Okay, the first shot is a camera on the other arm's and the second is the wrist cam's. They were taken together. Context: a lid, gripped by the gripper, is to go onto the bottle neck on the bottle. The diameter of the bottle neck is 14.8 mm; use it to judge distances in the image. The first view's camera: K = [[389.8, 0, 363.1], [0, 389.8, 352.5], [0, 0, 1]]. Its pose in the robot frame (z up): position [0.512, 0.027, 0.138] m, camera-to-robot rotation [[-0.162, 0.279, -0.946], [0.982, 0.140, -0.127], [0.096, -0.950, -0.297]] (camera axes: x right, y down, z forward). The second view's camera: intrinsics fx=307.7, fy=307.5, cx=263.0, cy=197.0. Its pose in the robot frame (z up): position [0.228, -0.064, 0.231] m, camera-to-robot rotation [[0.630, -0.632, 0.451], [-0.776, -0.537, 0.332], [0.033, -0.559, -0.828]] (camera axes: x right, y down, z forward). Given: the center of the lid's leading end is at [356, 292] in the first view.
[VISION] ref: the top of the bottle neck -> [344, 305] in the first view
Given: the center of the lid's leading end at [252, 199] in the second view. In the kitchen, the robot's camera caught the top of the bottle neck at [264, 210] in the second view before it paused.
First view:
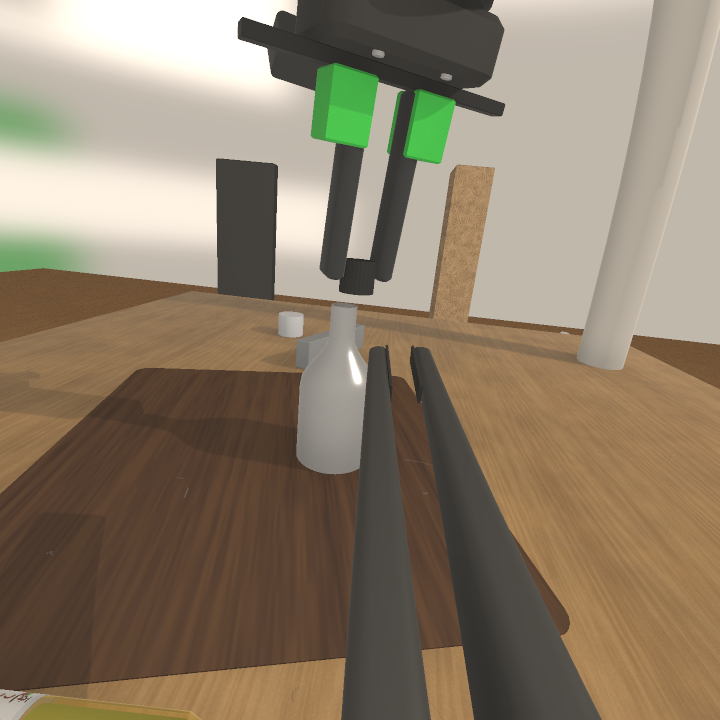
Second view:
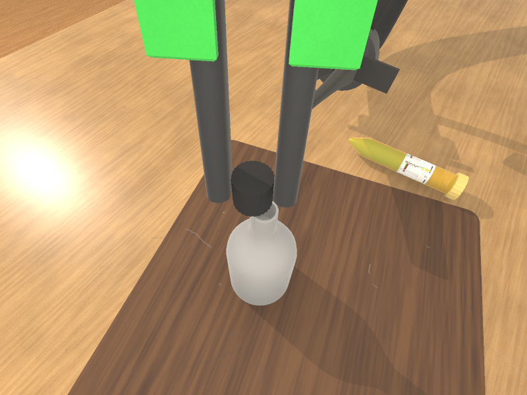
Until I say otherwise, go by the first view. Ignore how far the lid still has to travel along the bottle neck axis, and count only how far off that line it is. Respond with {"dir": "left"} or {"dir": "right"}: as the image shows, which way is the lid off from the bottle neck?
{"dir": "right"}
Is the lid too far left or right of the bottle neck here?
right
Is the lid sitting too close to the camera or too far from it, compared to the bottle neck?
Too far
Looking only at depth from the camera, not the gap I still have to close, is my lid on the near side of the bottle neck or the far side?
It's on the far side.
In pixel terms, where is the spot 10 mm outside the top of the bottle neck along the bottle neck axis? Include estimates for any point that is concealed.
[345, 287]
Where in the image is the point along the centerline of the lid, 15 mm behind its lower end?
[358, 265]
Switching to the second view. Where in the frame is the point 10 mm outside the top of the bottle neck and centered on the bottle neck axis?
[265, 199]
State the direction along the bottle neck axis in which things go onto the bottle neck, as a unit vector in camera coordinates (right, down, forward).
[-0.03, 0.56, 0.83]
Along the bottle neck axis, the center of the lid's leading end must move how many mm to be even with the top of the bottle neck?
8 mm
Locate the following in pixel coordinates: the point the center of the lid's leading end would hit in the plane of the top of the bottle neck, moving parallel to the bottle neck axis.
[252, 207]
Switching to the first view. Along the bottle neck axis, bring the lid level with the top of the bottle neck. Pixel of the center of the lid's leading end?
[354, 305]
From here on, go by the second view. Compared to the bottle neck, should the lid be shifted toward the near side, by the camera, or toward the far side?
Toward the near side, 1 mm.
